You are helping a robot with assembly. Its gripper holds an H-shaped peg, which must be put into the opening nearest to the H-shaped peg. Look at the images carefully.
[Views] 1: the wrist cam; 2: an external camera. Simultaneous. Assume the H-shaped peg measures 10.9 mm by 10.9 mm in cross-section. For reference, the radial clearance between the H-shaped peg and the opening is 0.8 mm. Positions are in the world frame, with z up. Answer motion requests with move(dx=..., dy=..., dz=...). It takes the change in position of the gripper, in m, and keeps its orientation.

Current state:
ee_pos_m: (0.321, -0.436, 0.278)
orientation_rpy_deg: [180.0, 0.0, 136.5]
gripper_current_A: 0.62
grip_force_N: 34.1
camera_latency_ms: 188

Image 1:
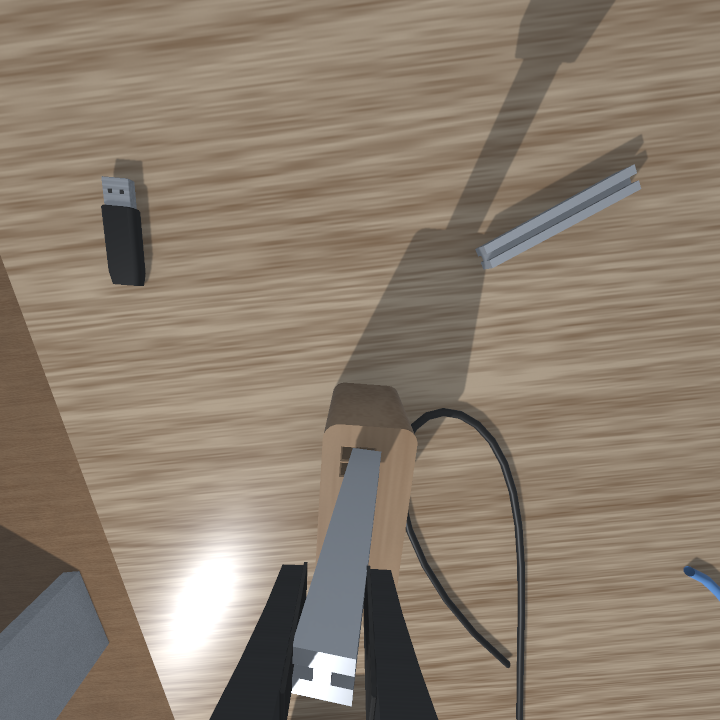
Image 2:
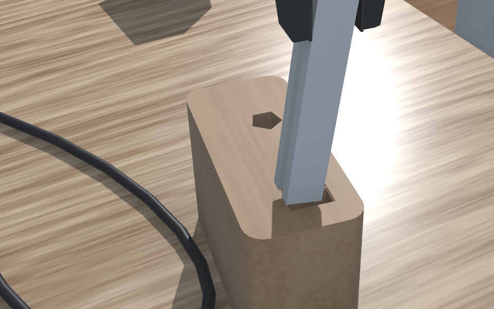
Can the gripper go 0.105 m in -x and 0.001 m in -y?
move(dx=-0.105, dy=-0.001, dz=0.000)

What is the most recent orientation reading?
[180.0, 0.0, 136.5]

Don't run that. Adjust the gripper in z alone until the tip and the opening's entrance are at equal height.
move(dx=0.000, dy=0.000, dz=-0.002)
